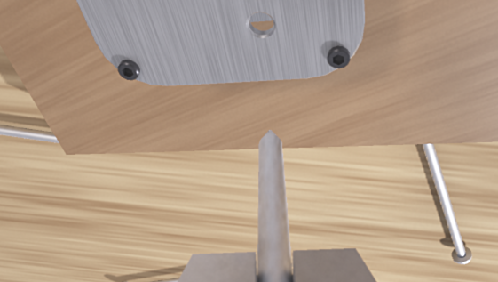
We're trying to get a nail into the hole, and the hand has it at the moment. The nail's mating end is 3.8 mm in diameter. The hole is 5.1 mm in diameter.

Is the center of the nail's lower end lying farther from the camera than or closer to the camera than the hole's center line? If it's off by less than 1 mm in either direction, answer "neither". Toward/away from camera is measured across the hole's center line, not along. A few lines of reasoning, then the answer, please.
Tip at (270, 131), hole at (260, 25)
Gap along the axis ≈ 26.0 mm
Pushed straight in, it lands at (285, 45)
Its miss has a component of 14.0 px farther from the camera
Scale that way ≈ 4.3 px/mm
Offset = 14.0 / 4.3 = 3.3 mm
Answer: Farther
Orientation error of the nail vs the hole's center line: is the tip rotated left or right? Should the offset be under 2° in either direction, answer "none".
Left
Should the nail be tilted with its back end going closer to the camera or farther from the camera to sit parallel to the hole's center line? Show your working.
If it were straight, the nail would be seen about 43° from end-on
It's seen about 23° from end-on
Its back end leans 43 - 23 = 20° closer to the camera, so its tip points farther from the camera
Answer: Farther
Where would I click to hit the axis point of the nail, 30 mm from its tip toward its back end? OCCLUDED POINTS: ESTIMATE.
(273, 231)
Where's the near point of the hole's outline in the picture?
(263, 14)
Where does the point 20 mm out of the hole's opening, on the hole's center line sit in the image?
(245, 87)
